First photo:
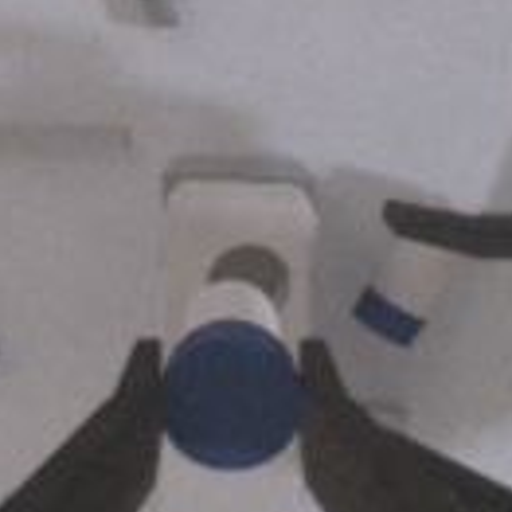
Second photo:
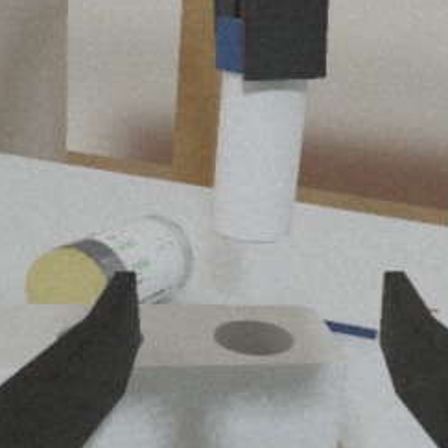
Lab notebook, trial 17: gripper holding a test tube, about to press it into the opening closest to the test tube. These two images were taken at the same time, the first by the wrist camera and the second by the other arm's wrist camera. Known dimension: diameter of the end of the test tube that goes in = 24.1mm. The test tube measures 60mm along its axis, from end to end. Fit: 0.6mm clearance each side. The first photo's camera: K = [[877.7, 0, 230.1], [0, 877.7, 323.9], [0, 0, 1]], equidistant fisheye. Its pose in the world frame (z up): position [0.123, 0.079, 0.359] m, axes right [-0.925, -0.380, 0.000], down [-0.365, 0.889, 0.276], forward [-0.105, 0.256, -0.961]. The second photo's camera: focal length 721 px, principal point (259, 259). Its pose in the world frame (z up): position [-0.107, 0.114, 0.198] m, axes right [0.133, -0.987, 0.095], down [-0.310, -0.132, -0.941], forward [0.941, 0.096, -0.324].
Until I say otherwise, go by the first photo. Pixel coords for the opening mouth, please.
(249, 285)

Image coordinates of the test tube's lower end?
(230, 323)

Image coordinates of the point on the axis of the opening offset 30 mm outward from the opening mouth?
(251, 311)

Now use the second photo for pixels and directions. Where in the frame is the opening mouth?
(253, 337)

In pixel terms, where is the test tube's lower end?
(251, 231)

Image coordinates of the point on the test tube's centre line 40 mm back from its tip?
(263, 96)

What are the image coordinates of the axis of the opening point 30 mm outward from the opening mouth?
(263, 245)

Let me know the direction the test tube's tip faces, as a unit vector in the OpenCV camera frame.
[-0.09, 0.94, 0.32]

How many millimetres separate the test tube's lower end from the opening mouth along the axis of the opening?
32 mm

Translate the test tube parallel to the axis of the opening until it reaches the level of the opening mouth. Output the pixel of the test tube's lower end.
(241, 329)

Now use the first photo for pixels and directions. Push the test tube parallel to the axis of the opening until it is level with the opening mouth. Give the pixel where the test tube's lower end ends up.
(230, 293)

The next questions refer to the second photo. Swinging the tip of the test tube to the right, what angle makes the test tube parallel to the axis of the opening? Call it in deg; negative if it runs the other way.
0

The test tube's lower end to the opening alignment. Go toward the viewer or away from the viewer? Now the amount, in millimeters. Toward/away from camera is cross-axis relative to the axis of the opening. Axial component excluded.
Toward, 5 mm

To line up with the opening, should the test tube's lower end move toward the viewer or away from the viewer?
Toward

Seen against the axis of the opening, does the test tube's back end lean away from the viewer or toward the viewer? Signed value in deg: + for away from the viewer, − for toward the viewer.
0

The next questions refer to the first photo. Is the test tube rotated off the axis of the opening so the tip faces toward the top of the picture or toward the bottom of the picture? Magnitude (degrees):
0°
